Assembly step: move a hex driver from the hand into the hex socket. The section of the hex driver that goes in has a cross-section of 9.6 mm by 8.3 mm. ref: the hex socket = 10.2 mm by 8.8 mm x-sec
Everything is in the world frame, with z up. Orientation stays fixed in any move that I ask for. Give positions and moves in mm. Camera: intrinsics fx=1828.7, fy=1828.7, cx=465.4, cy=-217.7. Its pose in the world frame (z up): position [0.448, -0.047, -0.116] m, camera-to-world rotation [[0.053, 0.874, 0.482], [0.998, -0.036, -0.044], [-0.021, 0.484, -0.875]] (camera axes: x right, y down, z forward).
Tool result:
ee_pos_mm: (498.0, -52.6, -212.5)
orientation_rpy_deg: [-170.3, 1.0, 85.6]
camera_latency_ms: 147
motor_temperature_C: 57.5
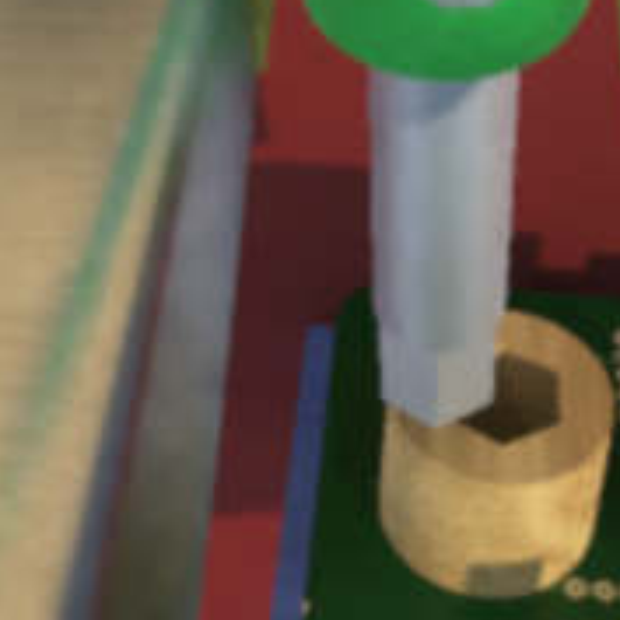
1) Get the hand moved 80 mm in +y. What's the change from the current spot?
(0.0, 80.0, 0.0)

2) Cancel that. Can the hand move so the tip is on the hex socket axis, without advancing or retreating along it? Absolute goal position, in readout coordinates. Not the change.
(498.7, -47.5, -213.4)
